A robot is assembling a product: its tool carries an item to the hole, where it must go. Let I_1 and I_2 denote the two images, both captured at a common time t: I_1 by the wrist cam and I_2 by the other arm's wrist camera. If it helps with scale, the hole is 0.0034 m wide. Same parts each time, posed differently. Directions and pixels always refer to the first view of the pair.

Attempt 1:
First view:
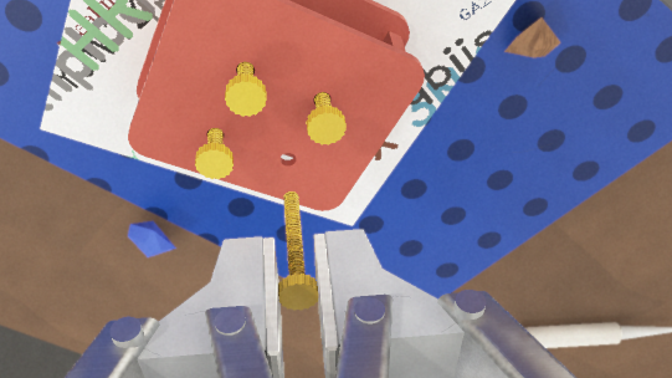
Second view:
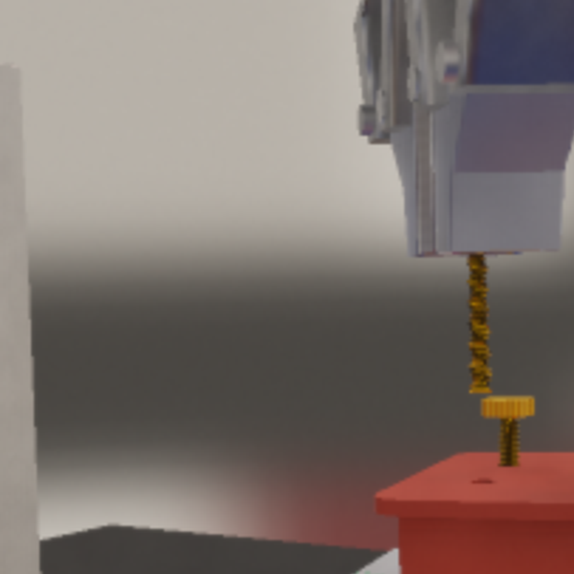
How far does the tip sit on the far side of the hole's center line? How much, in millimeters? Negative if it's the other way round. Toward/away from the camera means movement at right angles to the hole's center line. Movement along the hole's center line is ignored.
0
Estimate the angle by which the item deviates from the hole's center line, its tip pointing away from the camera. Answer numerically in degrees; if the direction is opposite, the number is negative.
0
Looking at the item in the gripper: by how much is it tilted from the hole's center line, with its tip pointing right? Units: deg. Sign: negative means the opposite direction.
0
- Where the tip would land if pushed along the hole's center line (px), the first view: [288, 159]

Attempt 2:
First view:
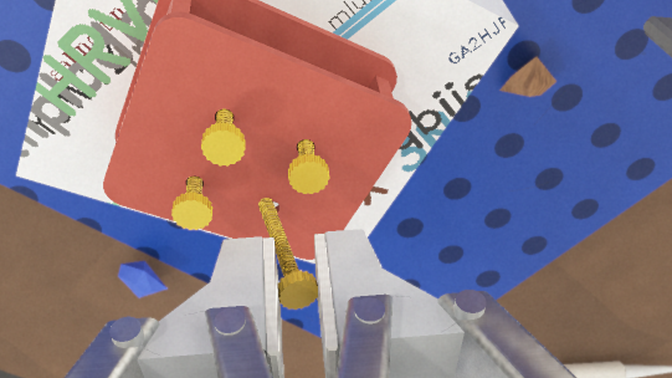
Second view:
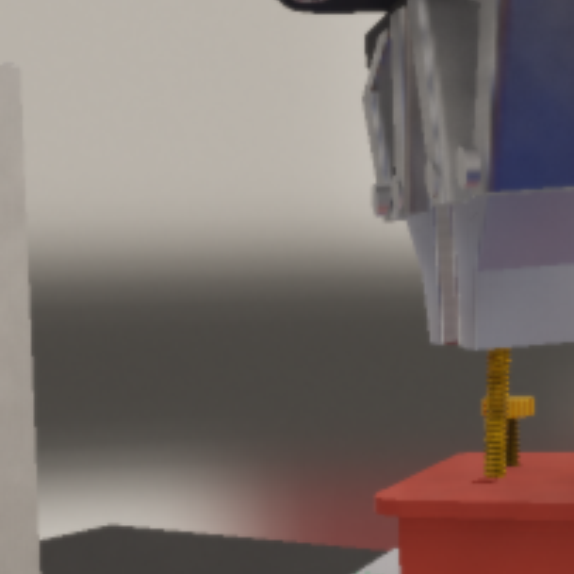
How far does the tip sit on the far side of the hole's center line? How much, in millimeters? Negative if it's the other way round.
-2
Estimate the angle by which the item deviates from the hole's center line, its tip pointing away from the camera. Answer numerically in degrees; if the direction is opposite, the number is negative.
+1
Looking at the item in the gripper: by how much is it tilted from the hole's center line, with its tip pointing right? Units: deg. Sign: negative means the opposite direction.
-12
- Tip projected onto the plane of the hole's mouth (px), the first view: [265, 201]

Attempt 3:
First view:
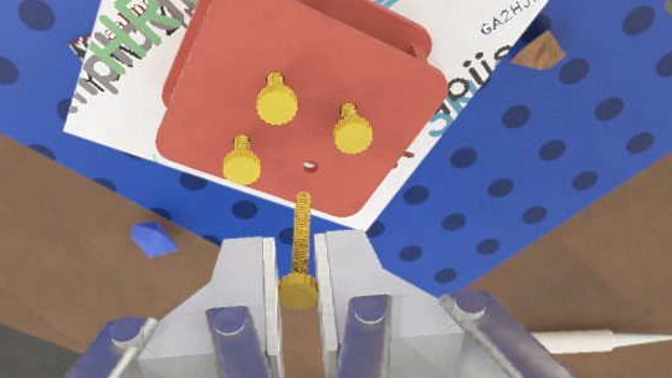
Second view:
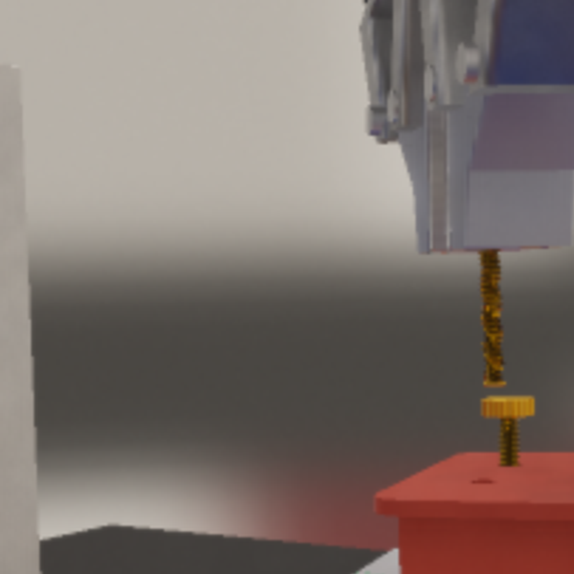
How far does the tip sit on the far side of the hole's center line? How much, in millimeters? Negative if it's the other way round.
-3
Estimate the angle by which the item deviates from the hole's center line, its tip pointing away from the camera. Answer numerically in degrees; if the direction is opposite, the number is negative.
+1
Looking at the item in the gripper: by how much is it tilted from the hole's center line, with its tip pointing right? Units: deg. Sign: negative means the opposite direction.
+6
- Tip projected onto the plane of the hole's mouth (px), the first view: [299, 158]

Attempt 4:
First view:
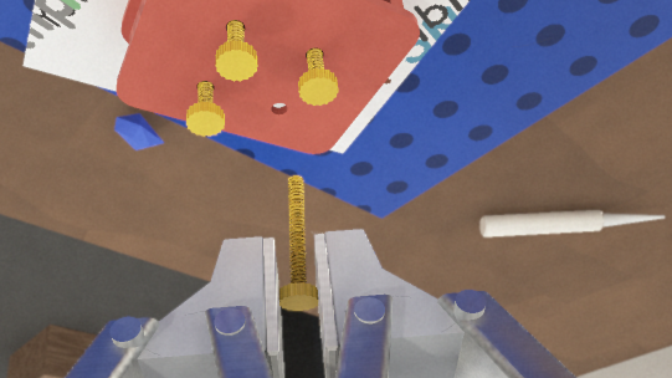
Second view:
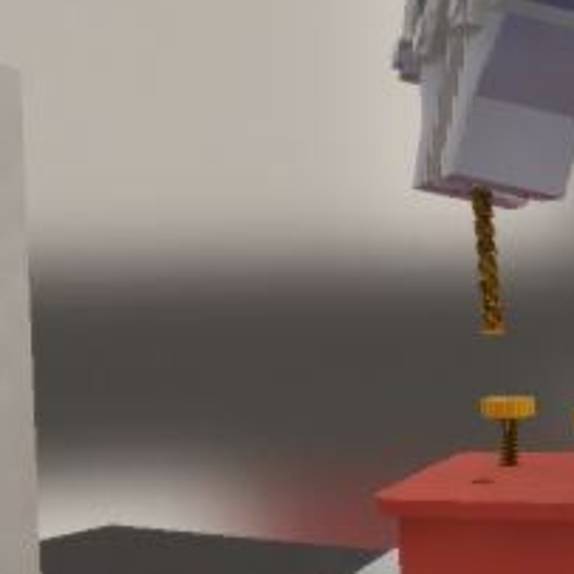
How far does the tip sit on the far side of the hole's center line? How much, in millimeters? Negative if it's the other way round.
-1
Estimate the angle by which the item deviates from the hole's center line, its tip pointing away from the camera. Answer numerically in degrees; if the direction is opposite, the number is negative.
-3
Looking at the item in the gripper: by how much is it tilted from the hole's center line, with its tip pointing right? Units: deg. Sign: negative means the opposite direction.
+3
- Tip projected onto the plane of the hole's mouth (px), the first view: [289, 103]
